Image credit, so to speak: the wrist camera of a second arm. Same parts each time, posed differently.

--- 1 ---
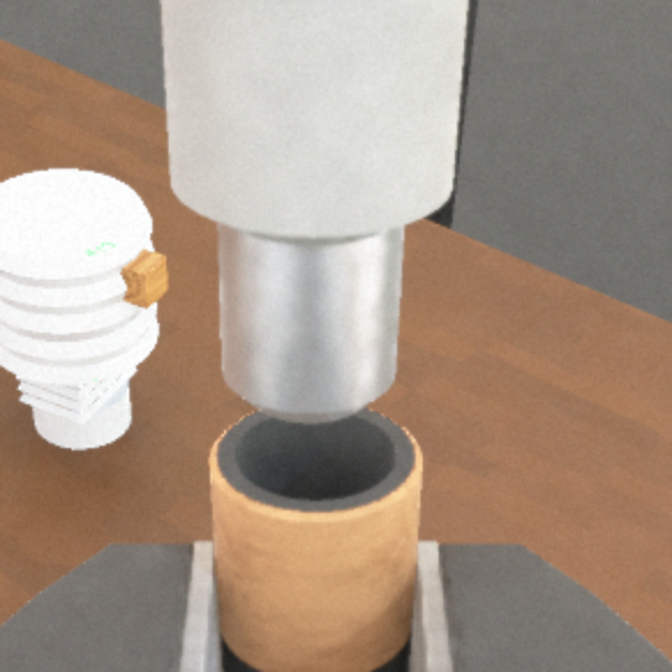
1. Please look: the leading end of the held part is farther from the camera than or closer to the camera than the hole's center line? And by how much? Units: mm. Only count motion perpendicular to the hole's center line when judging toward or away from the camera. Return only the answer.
4.5 mm closer
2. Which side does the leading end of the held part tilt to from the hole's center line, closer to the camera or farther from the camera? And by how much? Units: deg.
1 degree closer

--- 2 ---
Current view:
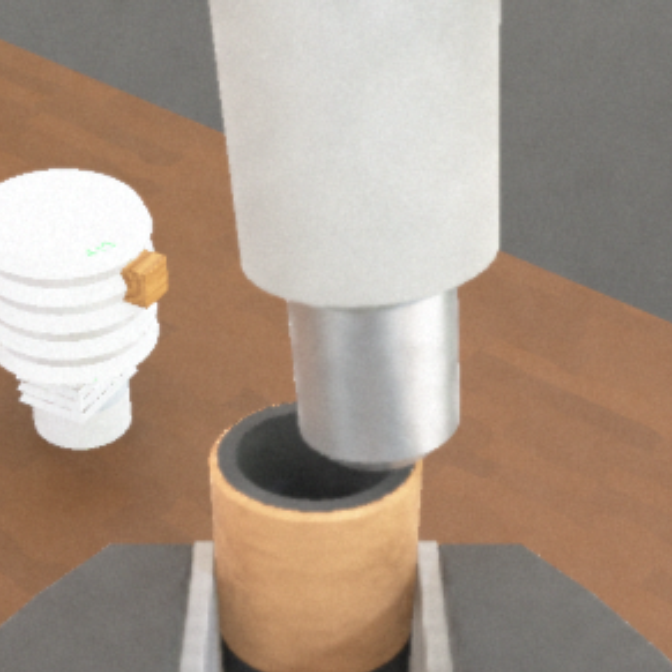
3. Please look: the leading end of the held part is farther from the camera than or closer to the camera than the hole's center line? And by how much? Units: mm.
0.2 mm closer
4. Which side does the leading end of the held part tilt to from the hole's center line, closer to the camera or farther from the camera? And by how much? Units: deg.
2 degrees closer

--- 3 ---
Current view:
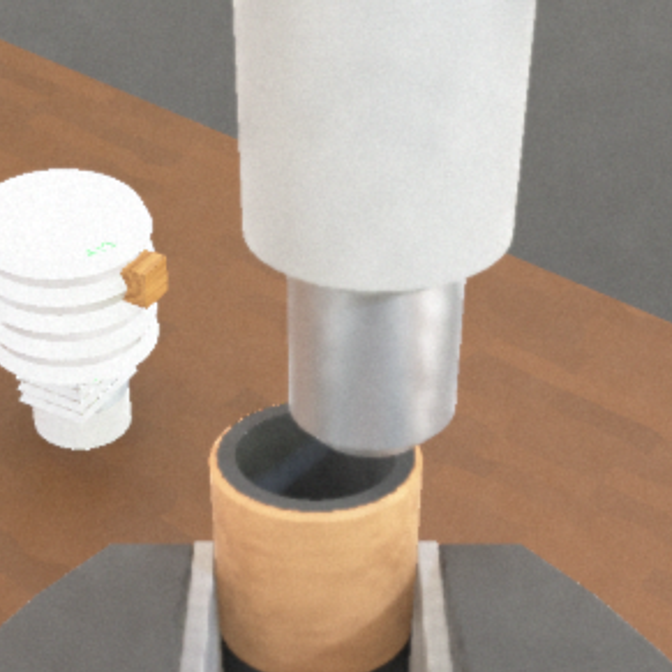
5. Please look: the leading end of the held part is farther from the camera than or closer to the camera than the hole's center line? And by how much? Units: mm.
2.2 mm closer
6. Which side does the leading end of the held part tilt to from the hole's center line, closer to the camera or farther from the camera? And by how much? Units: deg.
0 degrees

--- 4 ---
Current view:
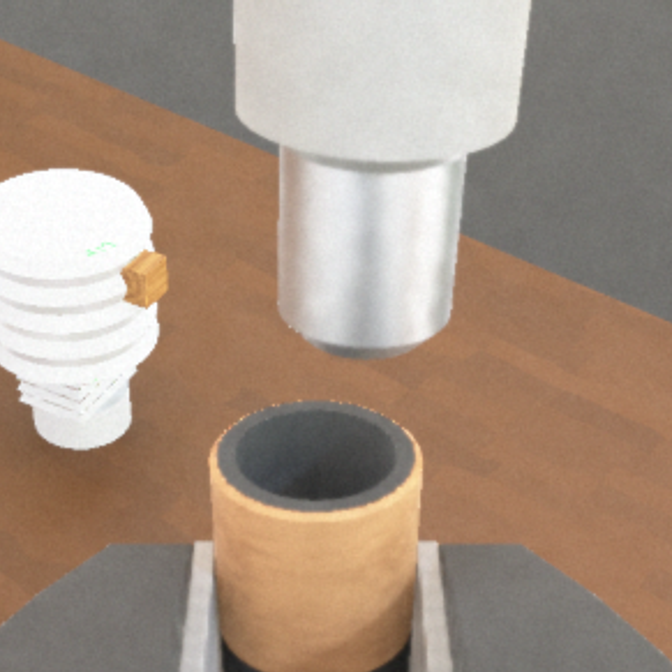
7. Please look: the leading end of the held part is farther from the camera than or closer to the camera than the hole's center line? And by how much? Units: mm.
1.4 mm closer
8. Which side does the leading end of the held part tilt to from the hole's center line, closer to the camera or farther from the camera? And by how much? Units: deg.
2 degrees closer

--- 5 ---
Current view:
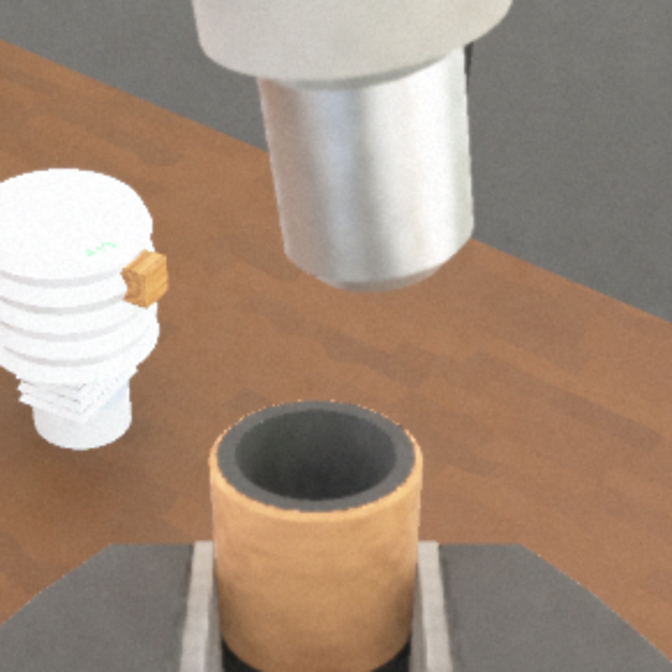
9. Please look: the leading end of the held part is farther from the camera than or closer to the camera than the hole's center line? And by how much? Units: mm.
5.5 mm closer
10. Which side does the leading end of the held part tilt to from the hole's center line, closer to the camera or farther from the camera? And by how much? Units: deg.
3 degrees farther

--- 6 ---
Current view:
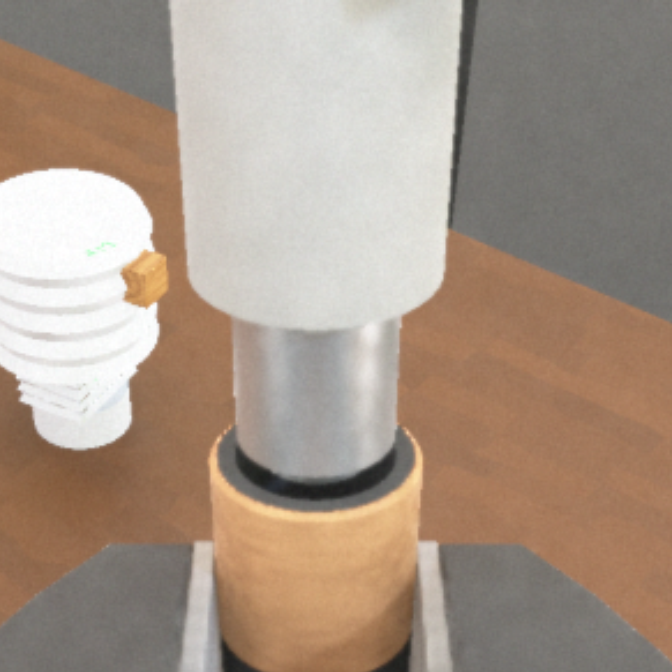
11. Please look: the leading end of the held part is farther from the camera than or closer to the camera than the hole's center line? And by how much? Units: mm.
0.0 mm
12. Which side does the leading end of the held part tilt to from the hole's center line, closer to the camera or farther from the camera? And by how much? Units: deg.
0 degrees

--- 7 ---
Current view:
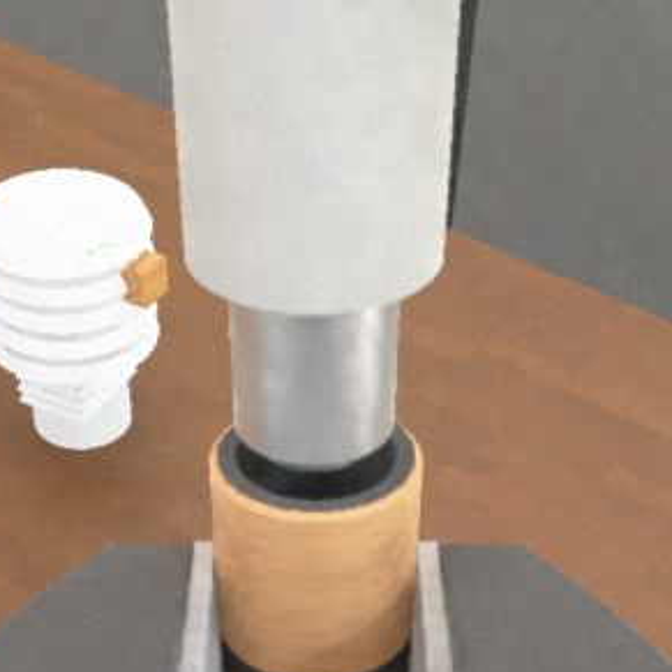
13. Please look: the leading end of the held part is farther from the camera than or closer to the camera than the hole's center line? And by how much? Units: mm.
0.1 mm closer
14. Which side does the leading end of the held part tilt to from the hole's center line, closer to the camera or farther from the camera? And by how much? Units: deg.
0 degrees
